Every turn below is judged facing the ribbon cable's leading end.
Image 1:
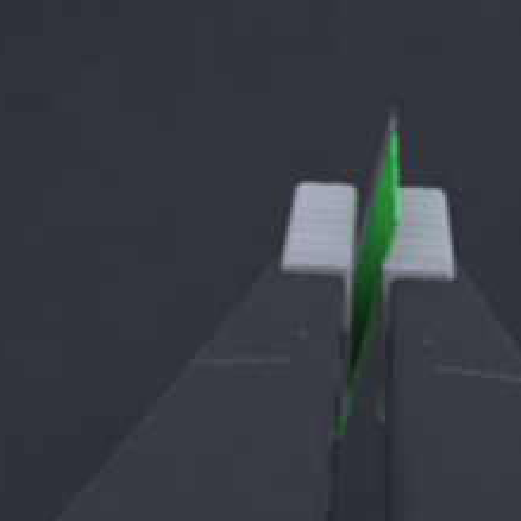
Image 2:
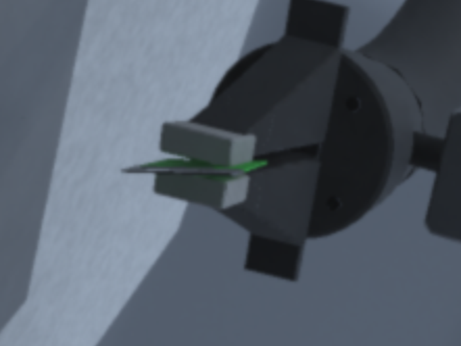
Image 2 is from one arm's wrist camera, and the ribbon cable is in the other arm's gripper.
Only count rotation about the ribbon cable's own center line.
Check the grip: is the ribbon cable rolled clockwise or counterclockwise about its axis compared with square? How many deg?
counterclockwise, 11°

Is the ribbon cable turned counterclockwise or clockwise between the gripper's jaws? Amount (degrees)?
counterclockwise, 11°

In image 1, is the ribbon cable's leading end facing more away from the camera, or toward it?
away
